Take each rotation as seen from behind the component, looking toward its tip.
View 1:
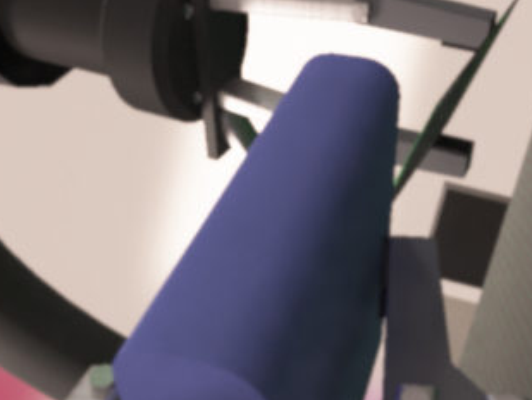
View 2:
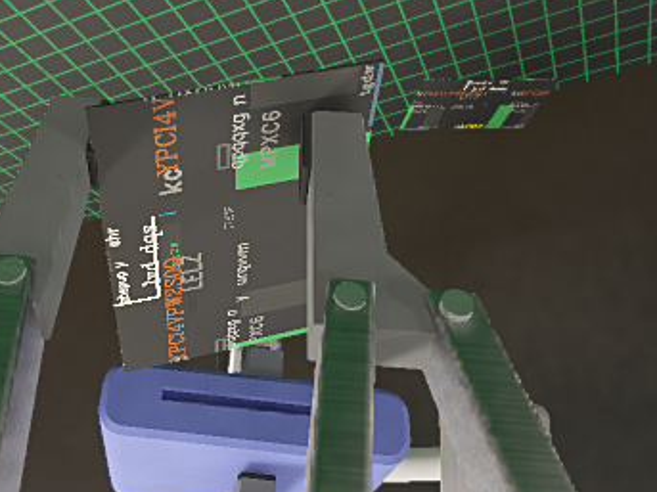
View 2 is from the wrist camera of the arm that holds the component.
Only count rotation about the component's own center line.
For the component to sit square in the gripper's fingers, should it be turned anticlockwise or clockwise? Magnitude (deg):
Clockwise, 19 deg
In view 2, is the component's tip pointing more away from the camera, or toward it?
Away
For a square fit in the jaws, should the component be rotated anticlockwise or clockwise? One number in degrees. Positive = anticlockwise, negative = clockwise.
-19
